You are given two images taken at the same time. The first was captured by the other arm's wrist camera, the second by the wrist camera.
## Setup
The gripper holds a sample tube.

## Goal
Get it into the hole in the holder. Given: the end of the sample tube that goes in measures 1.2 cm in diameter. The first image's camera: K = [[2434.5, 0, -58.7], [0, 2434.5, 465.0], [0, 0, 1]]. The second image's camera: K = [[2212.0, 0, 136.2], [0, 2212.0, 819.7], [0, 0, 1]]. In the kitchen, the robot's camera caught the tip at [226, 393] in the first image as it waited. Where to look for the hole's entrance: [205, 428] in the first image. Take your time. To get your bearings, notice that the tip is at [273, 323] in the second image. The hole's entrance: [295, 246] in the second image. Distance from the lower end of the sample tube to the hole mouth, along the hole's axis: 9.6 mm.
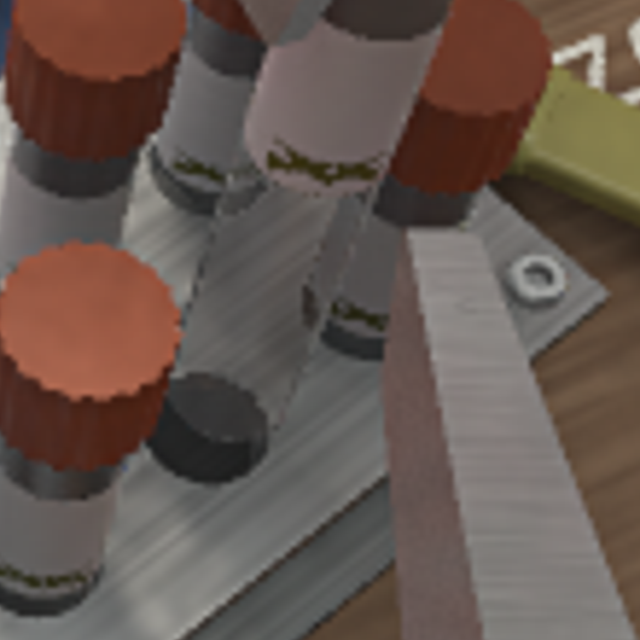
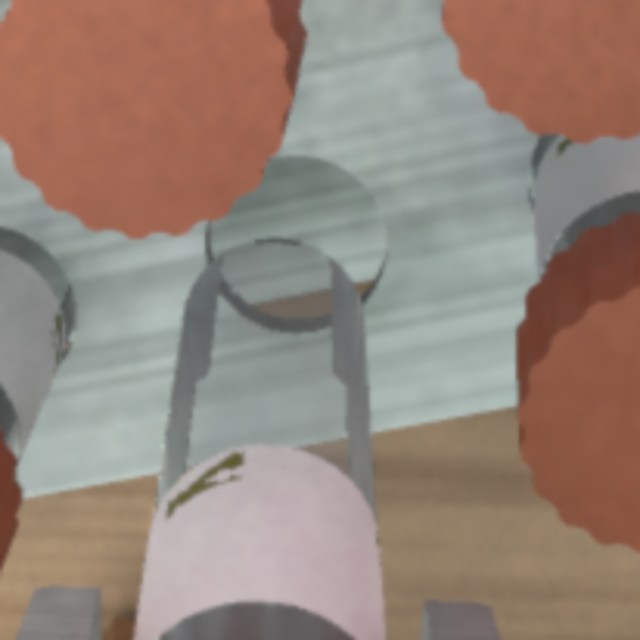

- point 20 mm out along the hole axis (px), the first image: [242, 313]
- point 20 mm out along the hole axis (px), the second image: [272, 357]
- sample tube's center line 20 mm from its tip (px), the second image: [268, 438]
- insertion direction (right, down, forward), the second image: [0.13, -0.55, 0.82]
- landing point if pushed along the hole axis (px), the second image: [284, 272]
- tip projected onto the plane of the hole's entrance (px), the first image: [209, 446]
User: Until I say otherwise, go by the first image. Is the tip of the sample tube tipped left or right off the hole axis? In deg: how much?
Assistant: 1° left
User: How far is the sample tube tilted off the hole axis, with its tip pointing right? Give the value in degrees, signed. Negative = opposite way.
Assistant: -1
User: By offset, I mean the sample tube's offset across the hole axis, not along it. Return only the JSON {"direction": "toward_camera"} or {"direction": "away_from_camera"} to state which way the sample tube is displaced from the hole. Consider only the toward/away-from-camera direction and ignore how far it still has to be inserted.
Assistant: {"direction": "toward_camera"}
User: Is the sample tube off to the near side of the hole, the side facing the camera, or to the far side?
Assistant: near
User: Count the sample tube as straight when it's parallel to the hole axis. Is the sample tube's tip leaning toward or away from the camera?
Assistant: It's leaning toward the camera.
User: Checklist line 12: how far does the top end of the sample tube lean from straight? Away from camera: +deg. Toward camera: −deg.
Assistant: 4°
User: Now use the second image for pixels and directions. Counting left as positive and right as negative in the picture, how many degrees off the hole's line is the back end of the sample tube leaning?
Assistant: -3°
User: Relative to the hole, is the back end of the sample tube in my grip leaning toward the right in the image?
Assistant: Yes
